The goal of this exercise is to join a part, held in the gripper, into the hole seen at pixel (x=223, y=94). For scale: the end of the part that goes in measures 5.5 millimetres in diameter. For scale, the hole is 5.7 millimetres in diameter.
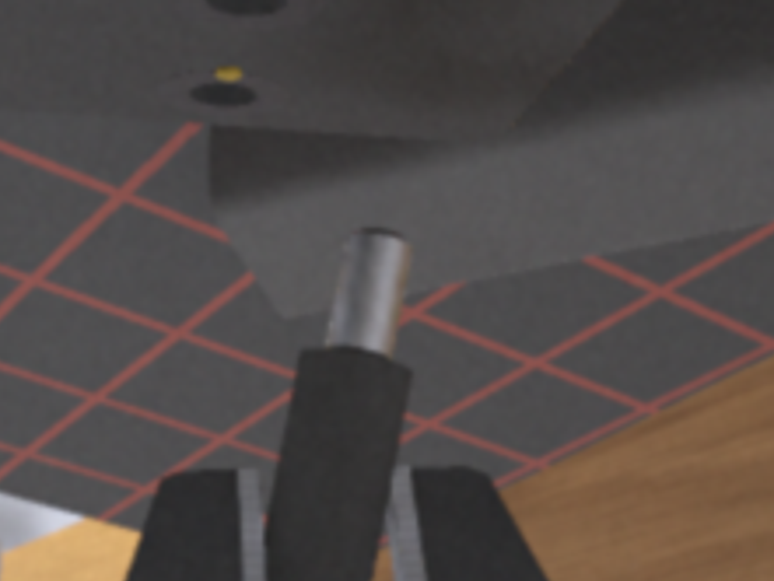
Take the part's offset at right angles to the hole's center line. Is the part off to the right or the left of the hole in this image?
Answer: The right

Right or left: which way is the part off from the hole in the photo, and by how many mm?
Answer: Right, 13.5 mm

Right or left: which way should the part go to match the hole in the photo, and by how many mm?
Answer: Left, 13.5 mm

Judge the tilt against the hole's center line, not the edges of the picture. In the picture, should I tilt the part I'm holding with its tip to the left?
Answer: Yes

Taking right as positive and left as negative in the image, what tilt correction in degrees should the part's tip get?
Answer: -9°

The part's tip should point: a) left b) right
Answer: a

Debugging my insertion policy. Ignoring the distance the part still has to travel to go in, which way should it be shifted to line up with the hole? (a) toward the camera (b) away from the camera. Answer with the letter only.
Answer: a

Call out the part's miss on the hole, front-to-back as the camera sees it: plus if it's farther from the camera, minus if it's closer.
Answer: +2.7 mm

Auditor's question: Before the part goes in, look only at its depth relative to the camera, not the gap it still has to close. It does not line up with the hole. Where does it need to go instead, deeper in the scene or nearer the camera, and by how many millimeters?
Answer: Nearer the camera, 2.7 mm
